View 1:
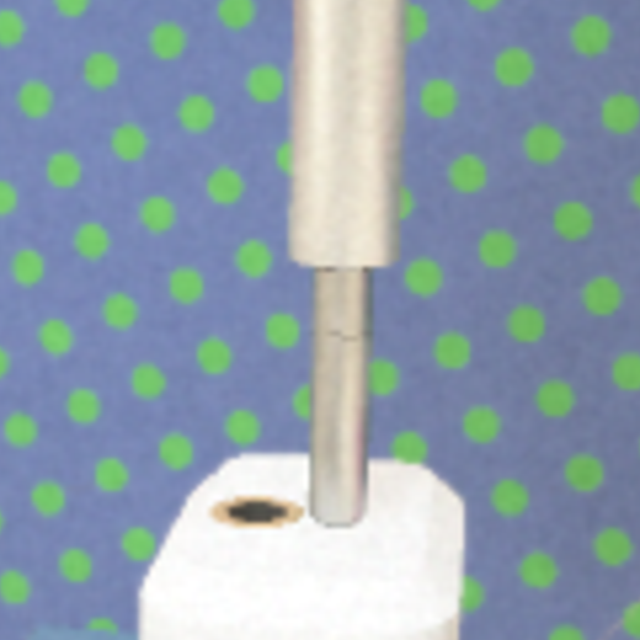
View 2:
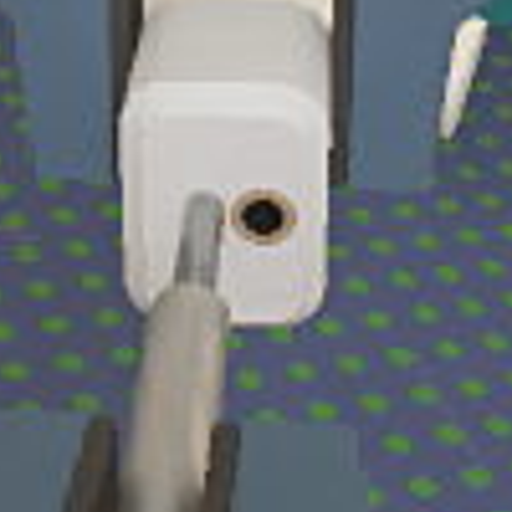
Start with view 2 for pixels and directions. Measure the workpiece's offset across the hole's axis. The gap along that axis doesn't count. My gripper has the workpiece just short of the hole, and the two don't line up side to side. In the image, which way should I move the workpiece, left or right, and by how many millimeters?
Right, 6 mm
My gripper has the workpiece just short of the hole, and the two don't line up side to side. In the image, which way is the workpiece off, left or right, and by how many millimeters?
Left, 6 mm
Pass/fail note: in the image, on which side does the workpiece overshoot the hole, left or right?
Left
